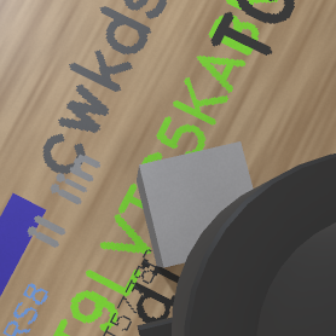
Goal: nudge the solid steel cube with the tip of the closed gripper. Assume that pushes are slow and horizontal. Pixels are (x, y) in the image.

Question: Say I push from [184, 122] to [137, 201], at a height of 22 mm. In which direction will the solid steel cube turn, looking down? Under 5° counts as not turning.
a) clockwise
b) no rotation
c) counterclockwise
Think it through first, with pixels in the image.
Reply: In the image, it goes mostly down.
The center of mass is at [195, 208].
The push's line passes left of the center of mass.
Pushing down, left of the center of mass, turns it counterclockwise.
Answer: c
